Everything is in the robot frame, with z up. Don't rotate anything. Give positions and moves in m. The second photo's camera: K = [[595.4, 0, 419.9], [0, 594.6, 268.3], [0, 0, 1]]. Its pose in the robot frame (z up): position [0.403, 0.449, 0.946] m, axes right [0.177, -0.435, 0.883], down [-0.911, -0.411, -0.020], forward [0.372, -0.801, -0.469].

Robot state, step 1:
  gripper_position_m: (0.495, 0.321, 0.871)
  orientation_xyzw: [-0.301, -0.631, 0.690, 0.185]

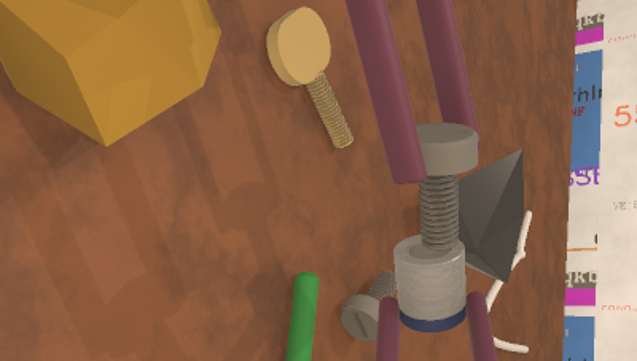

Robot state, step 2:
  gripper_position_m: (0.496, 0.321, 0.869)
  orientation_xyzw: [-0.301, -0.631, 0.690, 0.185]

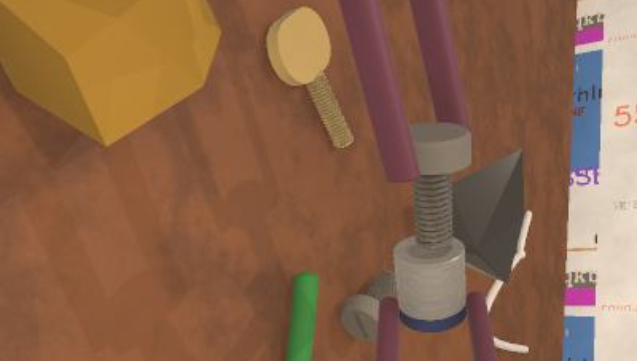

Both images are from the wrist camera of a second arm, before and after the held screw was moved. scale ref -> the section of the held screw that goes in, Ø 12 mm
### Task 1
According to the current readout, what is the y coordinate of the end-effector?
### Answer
0.321 m

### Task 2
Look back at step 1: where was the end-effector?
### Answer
(0.495, 0.321, 0.871)

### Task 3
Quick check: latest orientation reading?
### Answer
[-0.301, -0.631, 0.690, 0.185]
